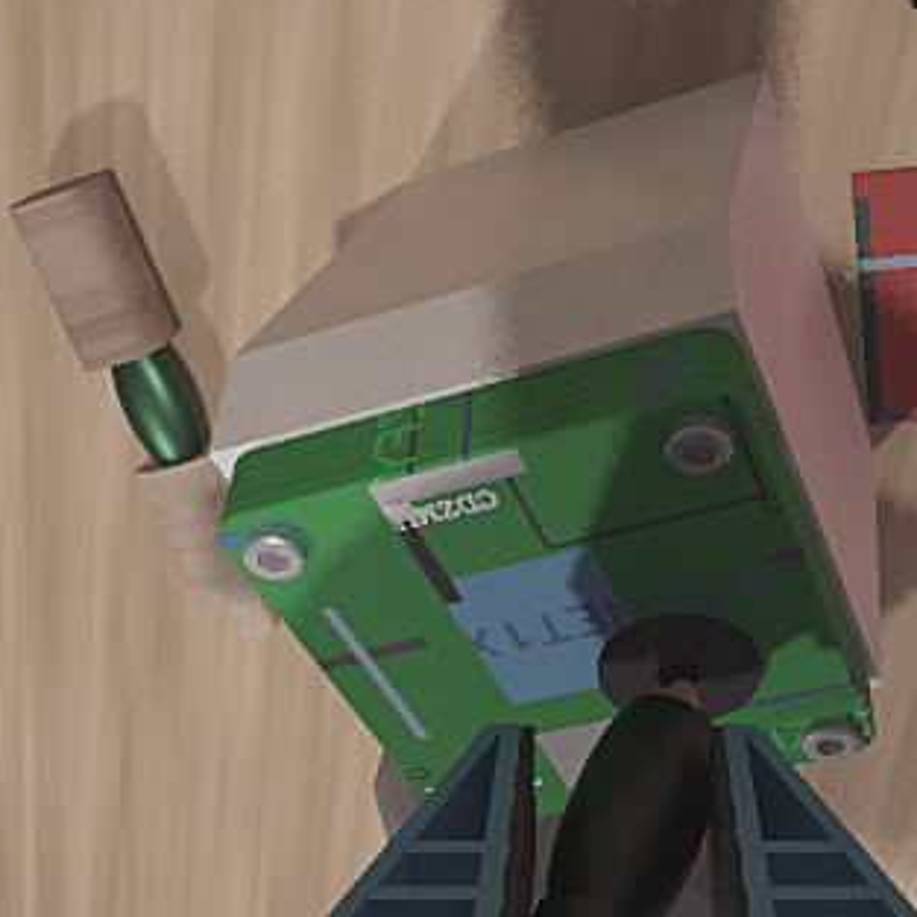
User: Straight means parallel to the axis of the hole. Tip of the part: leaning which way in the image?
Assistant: Right
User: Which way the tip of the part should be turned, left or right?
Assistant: It should be turned to the left.
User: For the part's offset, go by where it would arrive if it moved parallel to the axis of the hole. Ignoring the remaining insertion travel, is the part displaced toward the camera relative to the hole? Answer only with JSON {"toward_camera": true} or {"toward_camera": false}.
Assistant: {"toward_camera": true}
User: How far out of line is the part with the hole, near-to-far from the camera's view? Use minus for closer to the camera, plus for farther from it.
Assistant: -1.1 mm
